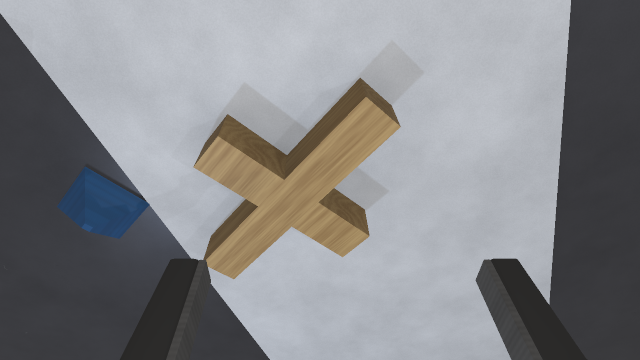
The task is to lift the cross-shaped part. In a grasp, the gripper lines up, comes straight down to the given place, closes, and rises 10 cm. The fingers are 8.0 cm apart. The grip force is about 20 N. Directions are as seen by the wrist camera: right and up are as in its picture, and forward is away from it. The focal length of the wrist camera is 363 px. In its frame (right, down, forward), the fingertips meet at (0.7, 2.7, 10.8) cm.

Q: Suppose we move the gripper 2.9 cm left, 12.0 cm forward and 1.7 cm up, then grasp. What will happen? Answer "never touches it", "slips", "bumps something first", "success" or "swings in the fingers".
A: success
